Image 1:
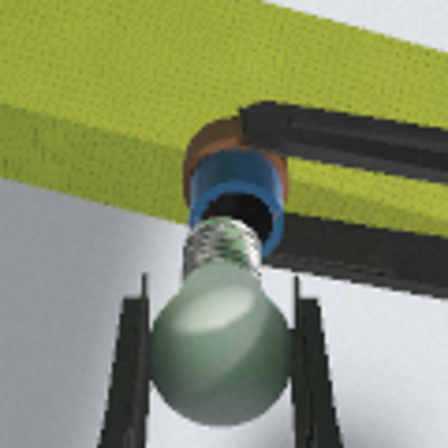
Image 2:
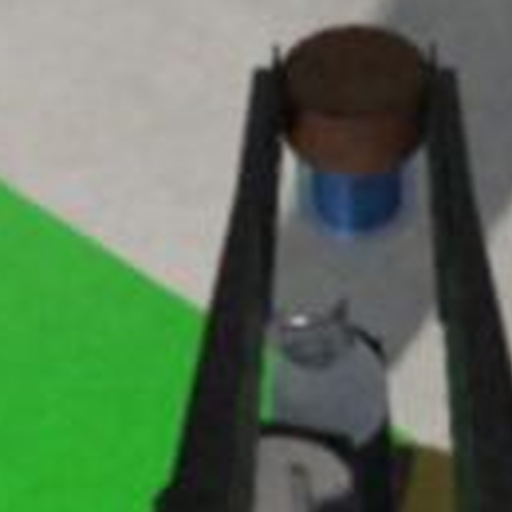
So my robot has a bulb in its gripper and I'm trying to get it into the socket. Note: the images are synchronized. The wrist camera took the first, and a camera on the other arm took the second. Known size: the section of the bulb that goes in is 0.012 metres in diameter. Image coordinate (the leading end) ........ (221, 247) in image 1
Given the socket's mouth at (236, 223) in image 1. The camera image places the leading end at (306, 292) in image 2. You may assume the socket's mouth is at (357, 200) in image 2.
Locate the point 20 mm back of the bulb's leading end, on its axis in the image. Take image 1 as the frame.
(220, 330)
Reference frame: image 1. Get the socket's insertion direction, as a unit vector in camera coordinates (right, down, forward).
[0.00, -0.51, 0.86]
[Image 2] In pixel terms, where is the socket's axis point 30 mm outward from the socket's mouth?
(361, 339)
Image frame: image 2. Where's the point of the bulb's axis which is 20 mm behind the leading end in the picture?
(324, 374)
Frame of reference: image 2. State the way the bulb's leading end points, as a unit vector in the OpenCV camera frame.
[-0.12, -0.80, -0.59]
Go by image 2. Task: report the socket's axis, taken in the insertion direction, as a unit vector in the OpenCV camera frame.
[-0.02, -0.79, -0.61]
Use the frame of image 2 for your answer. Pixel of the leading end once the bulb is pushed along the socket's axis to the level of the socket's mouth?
(298, 178)
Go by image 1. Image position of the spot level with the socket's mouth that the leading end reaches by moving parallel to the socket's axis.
(221, 176)
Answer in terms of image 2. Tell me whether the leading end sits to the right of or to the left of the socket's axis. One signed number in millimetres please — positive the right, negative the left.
-8.1
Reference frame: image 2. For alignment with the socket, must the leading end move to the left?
No
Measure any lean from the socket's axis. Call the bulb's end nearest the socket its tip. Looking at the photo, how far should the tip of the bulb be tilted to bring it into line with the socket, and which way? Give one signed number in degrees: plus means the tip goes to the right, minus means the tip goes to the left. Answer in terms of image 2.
5°
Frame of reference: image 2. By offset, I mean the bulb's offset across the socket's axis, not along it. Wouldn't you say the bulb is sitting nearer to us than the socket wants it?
No
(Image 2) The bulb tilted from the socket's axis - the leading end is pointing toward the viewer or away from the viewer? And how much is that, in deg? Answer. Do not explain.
1 degree away
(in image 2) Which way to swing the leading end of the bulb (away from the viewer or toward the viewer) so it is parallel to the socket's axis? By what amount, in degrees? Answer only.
1 degree toward
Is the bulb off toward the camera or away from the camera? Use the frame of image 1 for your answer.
toward the camera
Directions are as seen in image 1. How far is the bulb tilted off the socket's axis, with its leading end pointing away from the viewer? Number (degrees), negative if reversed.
-6
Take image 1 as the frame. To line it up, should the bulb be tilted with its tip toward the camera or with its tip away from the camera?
Tilt it 6° with its tip away from the camera.
